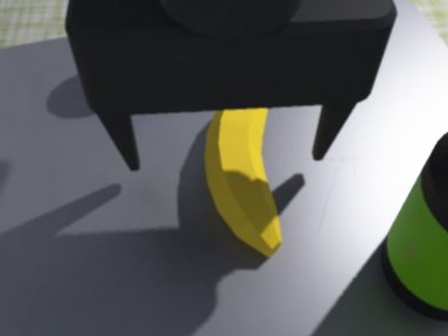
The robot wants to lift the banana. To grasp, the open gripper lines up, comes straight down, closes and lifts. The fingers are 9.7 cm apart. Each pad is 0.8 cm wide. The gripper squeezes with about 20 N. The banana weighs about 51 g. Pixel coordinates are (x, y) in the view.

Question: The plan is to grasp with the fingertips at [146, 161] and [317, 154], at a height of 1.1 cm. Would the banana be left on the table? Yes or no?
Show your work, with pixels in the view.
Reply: Way in: clear.
The fingers overlap it by 1.6 cm from their tips.
Width at the pads: 3.1 cm
Once gripped, the pads press on it head-on.
Weight: about 51 g
Center of mass: [240, 157], 0.4 cm horizontally from the middle of where it's gripped
The pads can hold that.
Answer: No
